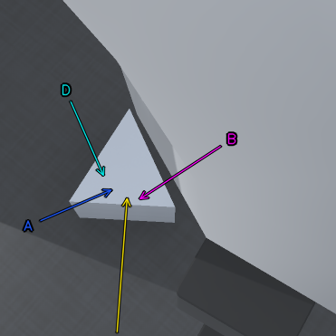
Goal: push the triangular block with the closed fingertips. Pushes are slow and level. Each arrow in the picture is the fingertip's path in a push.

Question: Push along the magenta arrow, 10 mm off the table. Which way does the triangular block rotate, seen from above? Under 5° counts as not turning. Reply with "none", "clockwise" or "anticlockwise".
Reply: clockwise
